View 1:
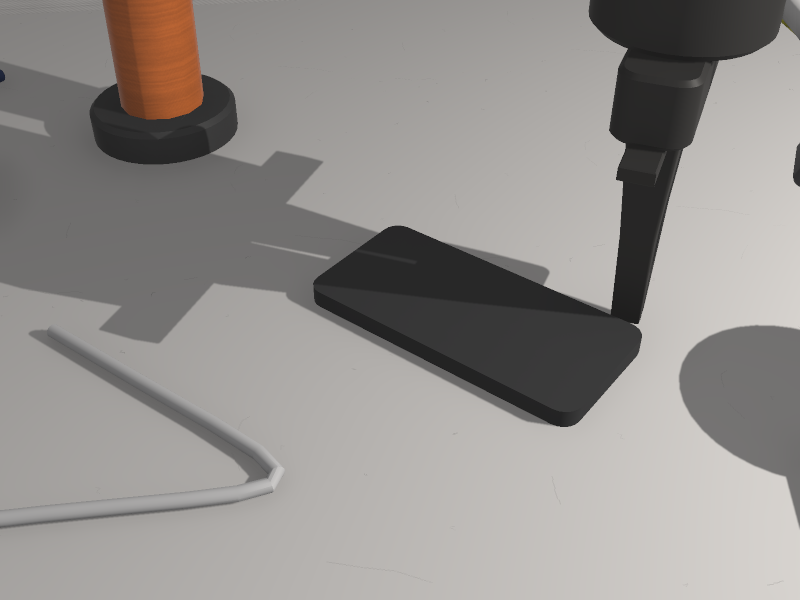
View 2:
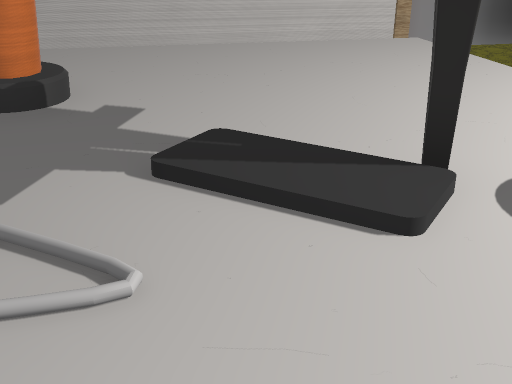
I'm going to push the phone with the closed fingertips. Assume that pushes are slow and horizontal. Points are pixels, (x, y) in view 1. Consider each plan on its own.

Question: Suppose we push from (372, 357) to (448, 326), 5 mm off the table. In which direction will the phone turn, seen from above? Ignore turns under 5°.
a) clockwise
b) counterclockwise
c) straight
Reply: c

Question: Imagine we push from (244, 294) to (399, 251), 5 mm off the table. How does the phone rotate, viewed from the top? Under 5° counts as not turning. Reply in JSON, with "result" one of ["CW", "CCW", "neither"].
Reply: {"result": "CW"}

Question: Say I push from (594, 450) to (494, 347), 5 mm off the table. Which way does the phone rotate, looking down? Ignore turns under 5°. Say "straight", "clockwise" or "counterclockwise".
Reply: straight

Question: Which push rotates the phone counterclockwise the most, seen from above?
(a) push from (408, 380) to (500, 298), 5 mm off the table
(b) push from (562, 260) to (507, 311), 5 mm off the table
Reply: (a)

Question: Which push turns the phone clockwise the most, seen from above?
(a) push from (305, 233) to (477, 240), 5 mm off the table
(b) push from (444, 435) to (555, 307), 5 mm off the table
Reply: (a)
